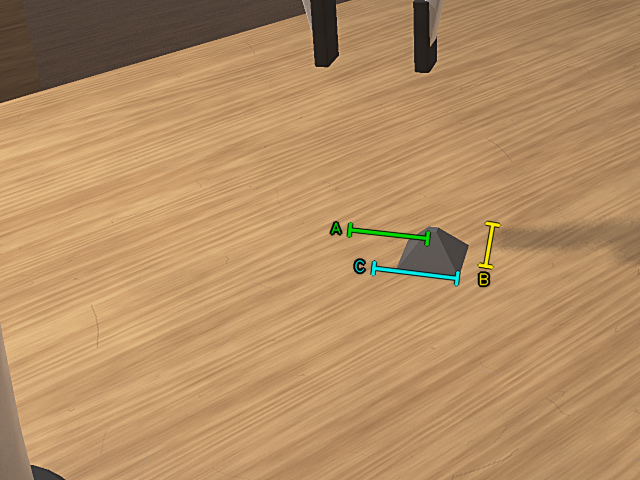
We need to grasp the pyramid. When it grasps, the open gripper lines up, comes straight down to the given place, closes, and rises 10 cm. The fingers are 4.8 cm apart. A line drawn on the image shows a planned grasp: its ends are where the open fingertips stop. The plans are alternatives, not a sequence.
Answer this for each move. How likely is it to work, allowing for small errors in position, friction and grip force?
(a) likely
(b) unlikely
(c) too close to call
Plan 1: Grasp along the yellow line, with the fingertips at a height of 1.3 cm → b
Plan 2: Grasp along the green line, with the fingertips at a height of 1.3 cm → b
